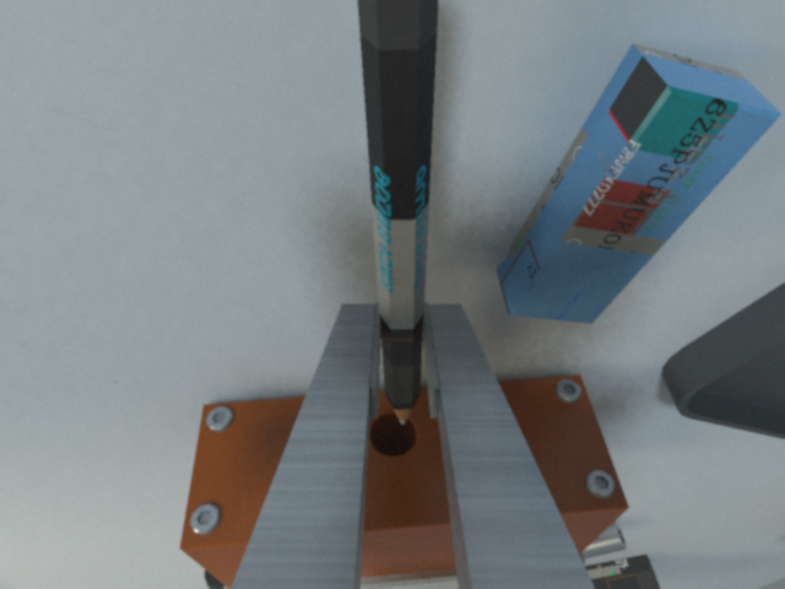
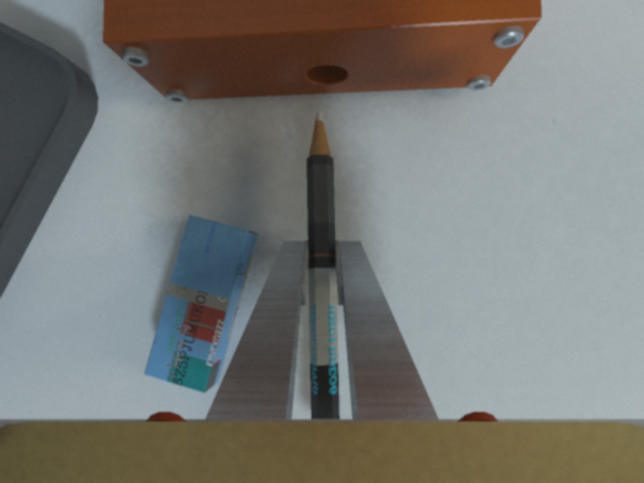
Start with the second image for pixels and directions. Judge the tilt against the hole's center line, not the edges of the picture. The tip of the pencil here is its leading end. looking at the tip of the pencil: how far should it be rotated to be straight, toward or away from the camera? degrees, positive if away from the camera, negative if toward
-2°
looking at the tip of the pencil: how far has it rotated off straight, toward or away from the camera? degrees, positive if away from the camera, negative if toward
+2°
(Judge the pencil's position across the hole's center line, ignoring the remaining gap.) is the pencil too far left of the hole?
yes
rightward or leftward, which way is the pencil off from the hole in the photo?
leftward
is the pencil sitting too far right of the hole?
no
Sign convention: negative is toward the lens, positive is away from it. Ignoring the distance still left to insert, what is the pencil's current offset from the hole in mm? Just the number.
-2.2
